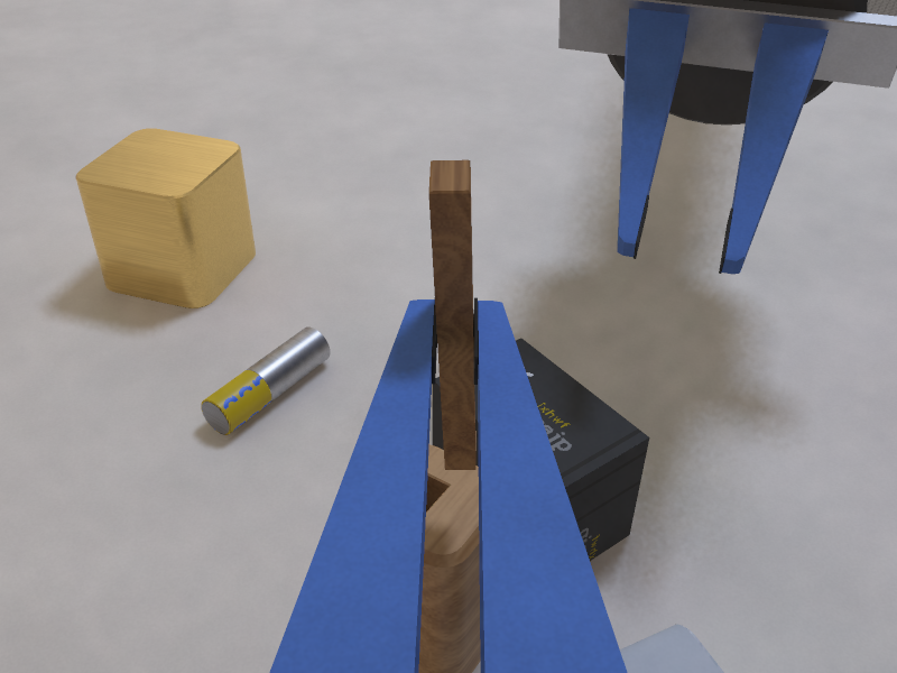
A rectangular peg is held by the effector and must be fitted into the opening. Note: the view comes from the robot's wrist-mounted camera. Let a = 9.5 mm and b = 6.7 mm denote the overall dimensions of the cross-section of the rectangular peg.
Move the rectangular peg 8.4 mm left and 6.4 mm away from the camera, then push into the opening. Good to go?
Not yet. Swing the rectangular peg's back end 2° right and 6° away from the camera, pivoting on its tip. Roll it 32° clockwise, as seen from its back end. Then make that move, and slide it straight in.
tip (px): (460, 453)
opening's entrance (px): (423, 491)
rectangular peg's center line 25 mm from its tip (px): (457, 374)
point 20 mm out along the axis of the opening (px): (422, 431)
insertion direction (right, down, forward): [-0.02, 0.79, 0.62]
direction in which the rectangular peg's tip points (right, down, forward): [0.03, 0.72, 0.69]

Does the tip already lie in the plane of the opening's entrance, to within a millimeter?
no
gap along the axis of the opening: 19.4 mm
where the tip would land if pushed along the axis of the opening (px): (459, 512)
